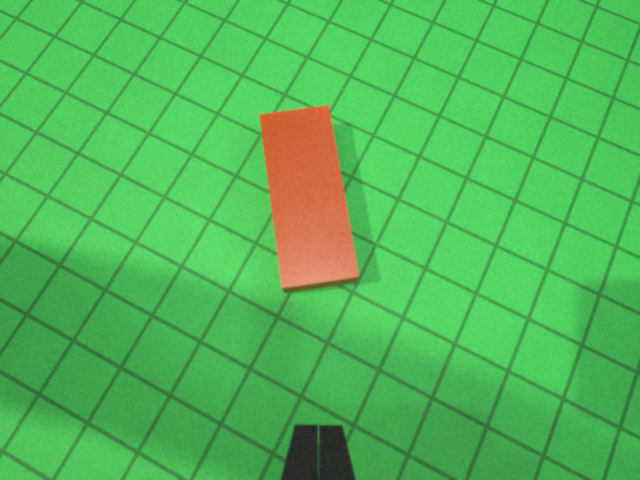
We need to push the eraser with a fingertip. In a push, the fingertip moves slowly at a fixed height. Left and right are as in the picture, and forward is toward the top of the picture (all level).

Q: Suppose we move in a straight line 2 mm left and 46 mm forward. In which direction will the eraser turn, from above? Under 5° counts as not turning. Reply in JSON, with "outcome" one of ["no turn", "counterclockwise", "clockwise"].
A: {"outcome": "no turn"}
